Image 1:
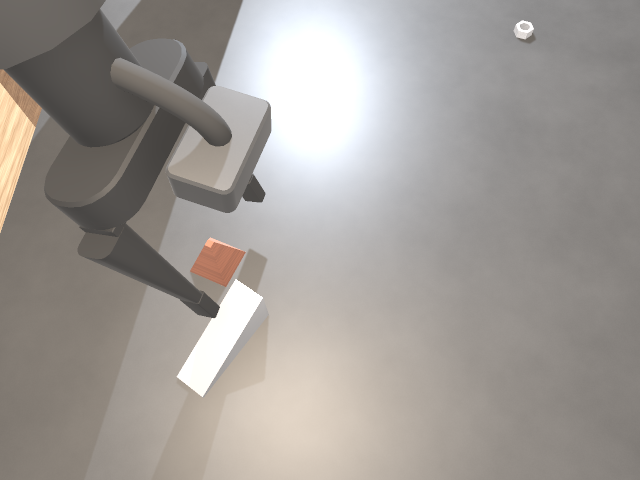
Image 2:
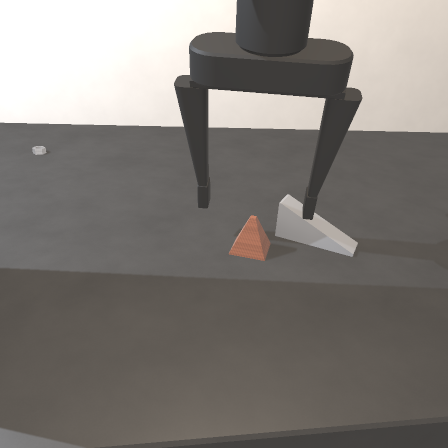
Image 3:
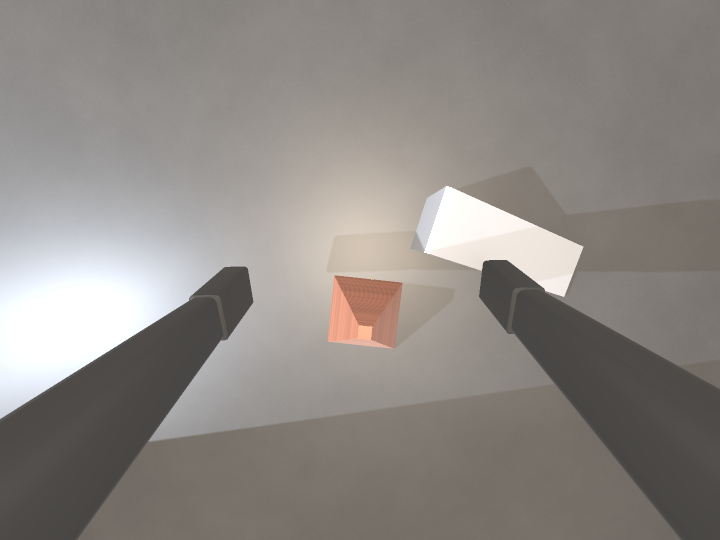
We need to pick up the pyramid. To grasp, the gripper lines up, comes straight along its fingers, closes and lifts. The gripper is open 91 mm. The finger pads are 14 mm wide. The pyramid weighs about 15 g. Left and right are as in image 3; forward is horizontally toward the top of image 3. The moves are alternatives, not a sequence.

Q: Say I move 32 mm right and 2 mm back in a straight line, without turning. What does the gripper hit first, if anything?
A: Nothing

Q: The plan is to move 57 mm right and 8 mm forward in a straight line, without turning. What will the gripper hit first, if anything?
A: Nothing

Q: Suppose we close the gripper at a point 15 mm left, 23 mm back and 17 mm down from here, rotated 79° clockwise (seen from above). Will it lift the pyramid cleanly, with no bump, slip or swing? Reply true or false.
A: false

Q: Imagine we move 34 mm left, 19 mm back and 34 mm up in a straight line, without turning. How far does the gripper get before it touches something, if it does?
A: All the way

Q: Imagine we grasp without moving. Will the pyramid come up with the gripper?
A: No

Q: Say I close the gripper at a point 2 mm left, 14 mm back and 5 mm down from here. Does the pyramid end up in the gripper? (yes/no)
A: yes

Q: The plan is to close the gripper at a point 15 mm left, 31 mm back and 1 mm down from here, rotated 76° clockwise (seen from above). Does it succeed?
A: No.

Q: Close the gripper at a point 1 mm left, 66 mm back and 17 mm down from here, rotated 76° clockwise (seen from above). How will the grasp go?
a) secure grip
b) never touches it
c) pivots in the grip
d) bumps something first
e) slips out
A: d

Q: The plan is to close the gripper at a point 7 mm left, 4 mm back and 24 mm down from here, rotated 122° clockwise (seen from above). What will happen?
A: It slips out as the fingers close.

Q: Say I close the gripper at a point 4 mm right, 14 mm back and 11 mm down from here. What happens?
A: It's held firmly, and lifts cleanly.

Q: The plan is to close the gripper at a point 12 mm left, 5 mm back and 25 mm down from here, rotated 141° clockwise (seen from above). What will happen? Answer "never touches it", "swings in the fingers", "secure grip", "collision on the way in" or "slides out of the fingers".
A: collision on the way in

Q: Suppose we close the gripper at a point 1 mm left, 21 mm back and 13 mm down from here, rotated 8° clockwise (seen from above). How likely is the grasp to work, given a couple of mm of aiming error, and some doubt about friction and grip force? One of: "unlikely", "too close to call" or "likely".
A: likely

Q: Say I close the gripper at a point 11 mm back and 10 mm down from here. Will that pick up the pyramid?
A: Yes.
